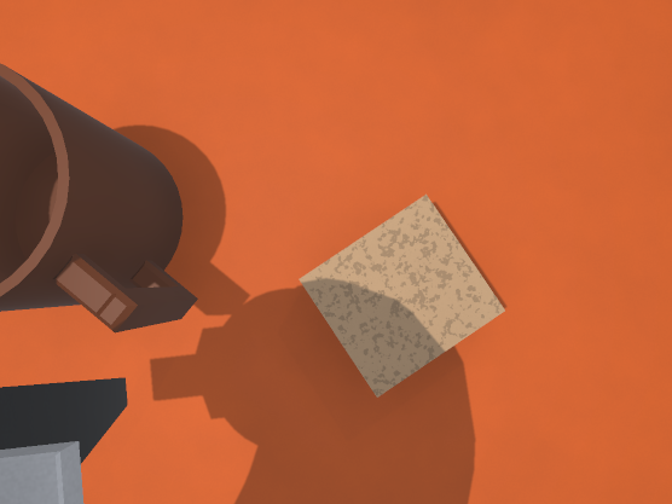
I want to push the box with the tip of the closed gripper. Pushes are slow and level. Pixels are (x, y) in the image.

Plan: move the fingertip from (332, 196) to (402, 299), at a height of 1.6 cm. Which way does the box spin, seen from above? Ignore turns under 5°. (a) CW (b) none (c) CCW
b
